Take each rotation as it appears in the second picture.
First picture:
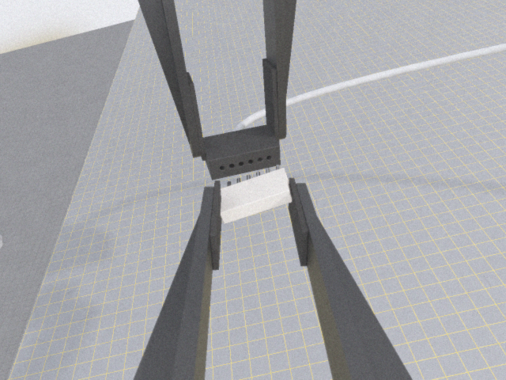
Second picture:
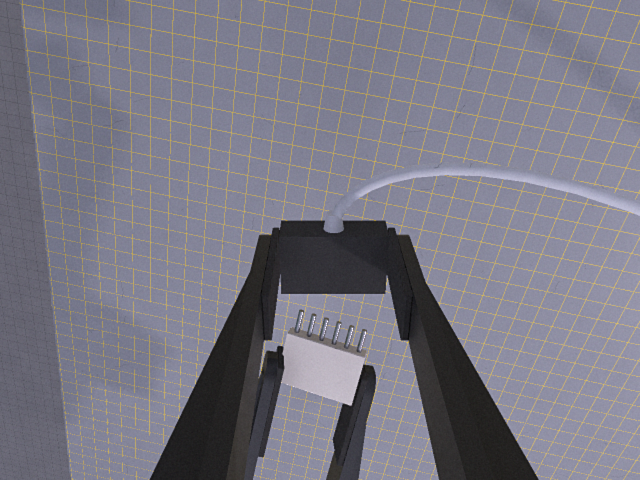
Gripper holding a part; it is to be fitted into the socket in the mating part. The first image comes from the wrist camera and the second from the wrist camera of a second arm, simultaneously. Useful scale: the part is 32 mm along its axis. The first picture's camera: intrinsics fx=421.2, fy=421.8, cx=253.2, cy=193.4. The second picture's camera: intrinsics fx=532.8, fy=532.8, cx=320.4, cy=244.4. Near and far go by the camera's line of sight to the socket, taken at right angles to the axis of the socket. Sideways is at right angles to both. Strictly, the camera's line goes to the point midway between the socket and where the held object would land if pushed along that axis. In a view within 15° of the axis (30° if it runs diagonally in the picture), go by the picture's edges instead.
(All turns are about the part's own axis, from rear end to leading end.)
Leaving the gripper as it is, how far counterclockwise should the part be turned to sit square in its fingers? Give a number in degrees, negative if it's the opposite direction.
18
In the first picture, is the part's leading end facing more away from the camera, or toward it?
Away
